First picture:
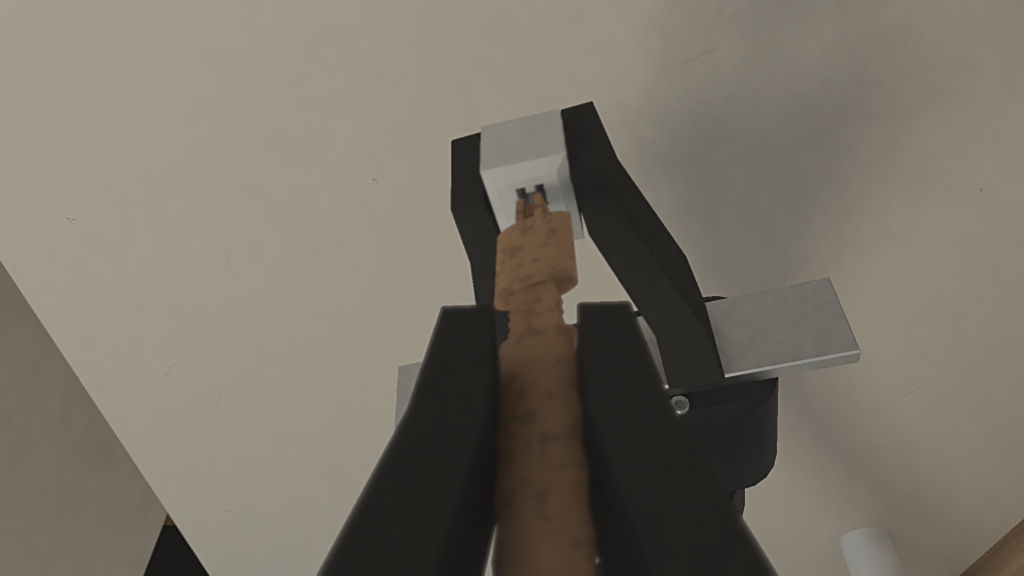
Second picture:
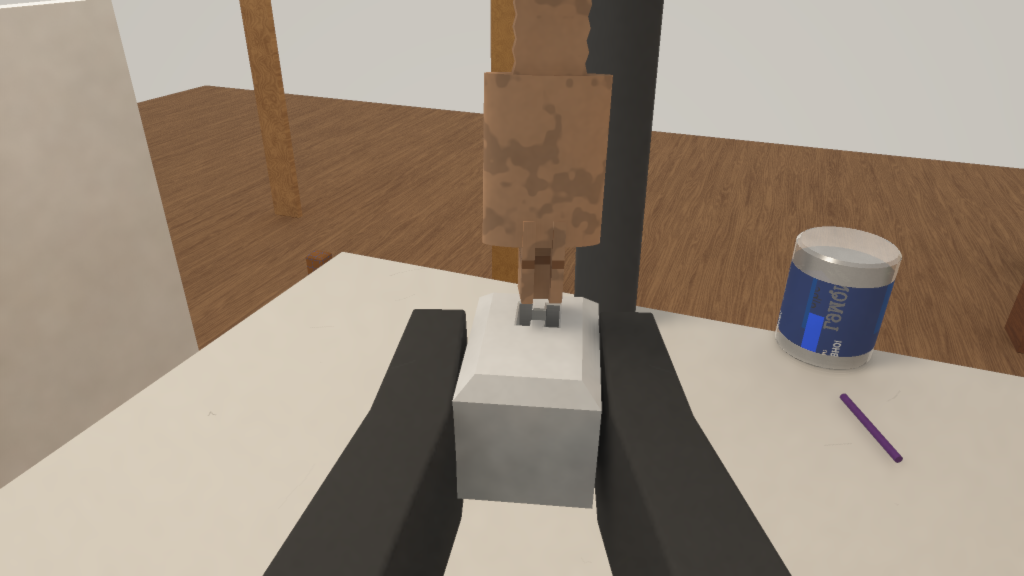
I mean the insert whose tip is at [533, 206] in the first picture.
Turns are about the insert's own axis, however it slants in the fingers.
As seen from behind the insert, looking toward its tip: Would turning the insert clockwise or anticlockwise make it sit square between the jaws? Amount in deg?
21° clockwise
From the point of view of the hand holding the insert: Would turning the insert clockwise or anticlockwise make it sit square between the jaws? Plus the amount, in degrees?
21° clockwise
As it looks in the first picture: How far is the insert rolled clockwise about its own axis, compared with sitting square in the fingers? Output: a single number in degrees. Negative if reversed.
-21
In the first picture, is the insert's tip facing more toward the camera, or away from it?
Away
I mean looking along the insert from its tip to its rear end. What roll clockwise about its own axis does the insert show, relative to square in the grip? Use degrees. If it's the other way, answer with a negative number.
+21
